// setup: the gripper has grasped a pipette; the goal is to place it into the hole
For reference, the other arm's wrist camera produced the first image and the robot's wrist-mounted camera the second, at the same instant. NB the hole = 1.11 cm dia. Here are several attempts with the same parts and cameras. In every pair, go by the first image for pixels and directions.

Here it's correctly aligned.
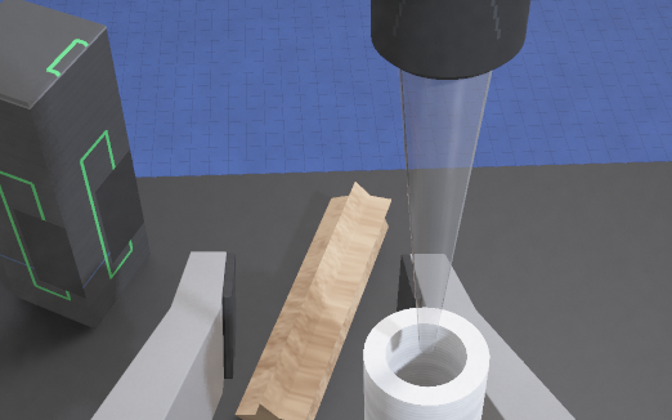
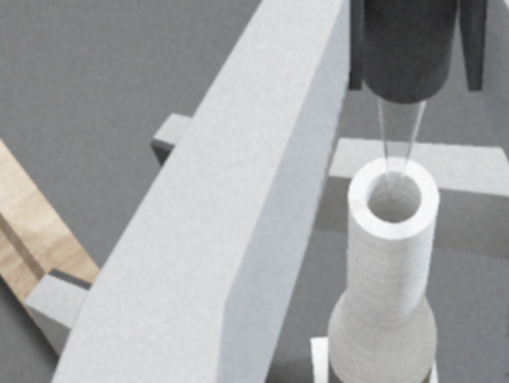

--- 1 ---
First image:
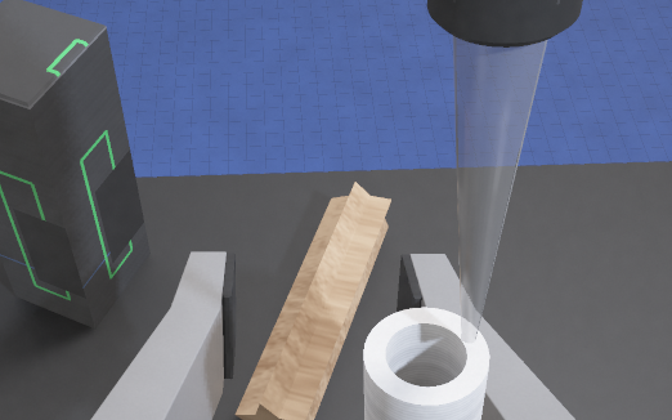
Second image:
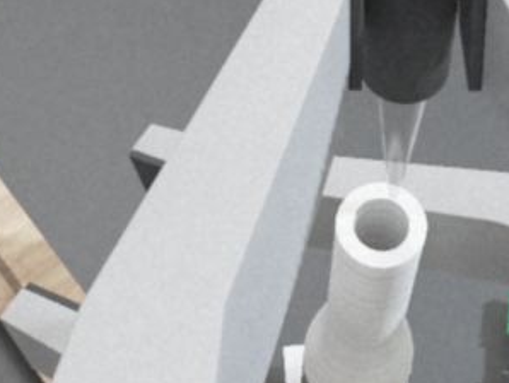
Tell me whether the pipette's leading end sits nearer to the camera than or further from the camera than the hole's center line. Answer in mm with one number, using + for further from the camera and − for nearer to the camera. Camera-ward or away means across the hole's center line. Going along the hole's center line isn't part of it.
2
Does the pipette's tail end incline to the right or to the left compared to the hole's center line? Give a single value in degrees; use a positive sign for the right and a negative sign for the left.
0
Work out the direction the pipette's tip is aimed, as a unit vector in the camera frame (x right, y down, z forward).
[0.07, 0.70, 0.71]

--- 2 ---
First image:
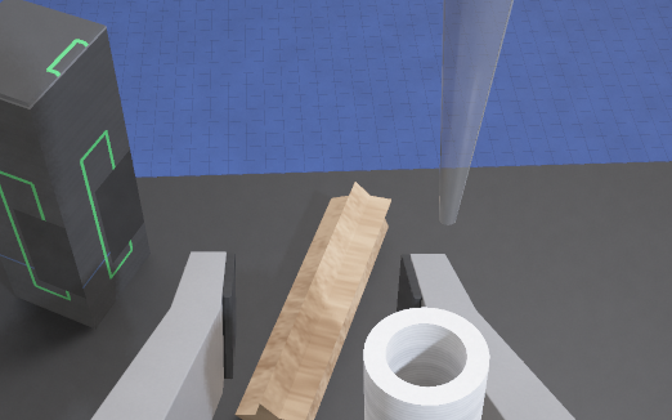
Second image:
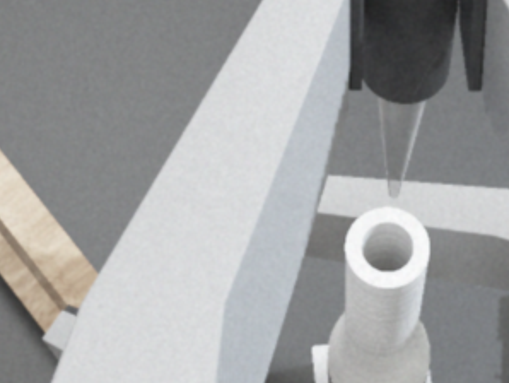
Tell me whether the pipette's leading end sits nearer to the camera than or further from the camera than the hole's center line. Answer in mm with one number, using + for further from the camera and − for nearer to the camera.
0
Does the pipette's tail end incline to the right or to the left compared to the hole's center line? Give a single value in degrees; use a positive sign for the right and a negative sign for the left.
3
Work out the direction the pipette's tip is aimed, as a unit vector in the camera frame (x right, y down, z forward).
[0.02, 0.69, 0.73]

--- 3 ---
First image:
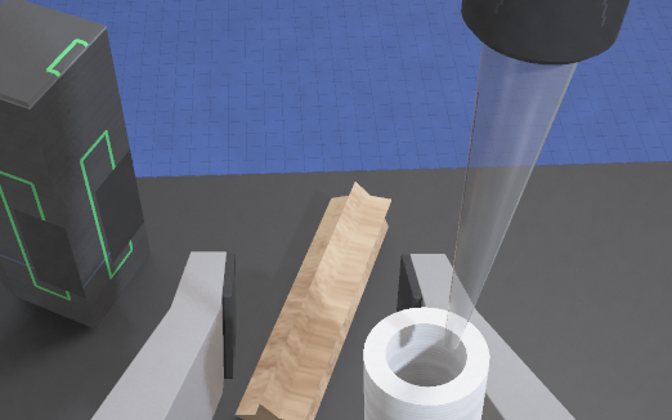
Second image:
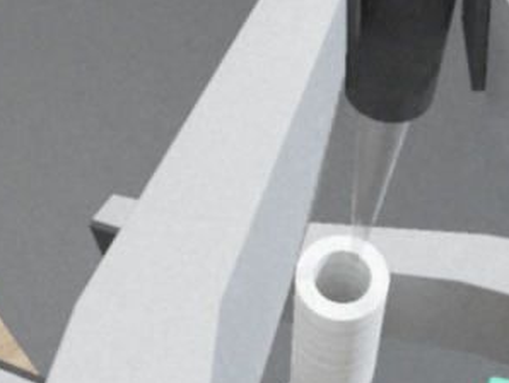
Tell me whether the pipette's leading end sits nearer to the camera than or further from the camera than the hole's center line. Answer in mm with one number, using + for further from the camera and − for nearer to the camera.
0
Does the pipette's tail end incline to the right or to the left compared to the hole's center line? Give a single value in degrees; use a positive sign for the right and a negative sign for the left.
6
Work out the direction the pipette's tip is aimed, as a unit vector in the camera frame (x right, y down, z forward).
[-0.04, 0.67, 0.74]

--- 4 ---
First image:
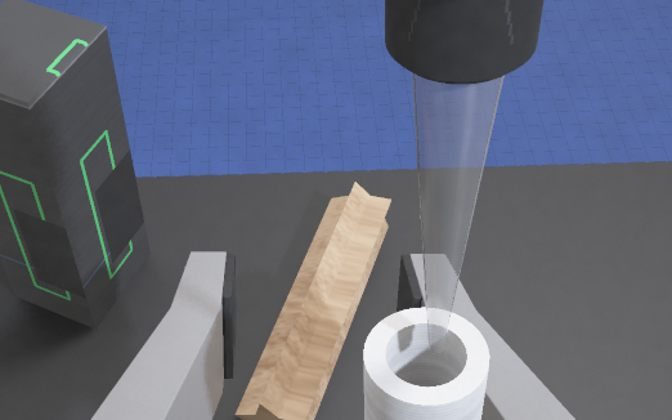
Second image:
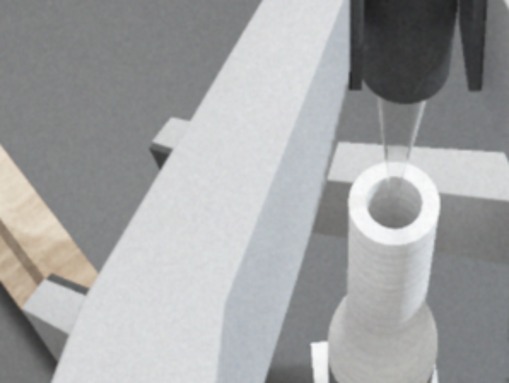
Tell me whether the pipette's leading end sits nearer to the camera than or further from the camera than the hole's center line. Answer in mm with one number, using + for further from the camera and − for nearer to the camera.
1
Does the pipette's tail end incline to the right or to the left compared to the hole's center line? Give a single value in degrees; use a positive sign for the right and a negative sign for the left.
0
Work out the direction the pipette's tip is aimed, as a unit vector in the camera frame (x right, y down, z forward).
[0.07, 0.67, 0.74]

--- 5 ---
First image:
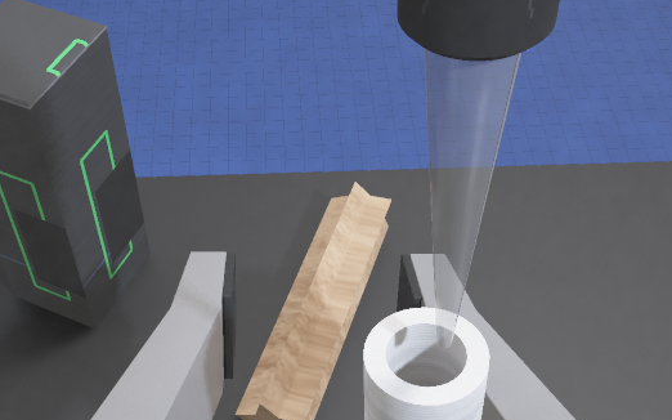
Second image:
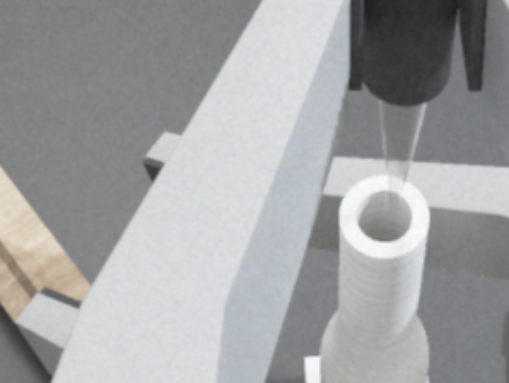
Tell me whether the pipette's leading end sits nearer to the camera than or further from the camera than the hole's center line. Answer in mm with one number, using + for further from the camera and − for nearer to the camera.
-1
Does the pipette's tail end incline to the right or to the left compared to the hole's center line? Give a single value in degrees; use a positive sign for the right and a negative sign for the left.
0
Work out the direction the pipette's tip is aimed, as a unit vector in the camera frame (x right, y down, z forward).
[0.07, 0.67, 0.74]
